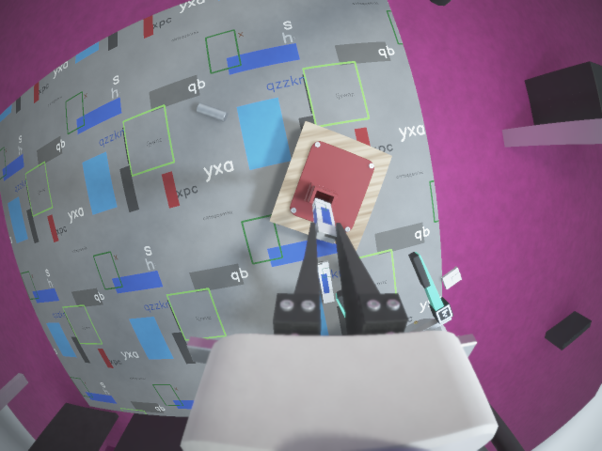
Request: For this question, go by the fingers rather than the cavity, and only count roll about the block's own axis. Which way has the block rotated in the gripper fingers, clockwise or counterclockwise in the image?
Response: Clockwise
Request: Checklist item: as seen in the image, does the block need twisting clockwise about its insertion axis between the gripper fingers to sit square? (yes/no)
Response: No
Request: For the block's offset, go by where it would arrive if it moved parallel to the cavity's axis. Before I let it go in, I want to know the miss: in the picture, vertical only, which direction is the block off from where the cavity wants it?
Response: Down
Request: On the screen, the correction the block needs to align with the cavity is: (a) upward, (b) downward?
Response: (a) upward
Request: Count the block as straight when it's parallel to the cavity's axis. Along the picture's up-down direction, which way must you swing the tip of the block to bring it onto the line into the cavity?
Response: Downward
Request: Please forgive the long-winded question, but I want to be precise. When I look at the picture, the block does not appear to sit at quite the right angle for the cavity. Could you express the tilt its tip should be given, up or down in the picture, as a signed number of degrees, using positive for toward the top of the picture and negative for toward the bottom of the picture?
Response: -17.6°
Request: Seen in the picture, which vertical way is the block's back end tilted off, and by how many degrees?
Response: Down, 17.6°
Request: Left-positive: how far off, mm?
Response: 5 mm
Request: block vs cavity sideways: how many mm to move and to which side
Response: 5 mm, right
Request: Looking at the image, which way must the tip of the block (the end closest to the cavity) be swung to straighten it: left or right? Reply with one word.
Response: left
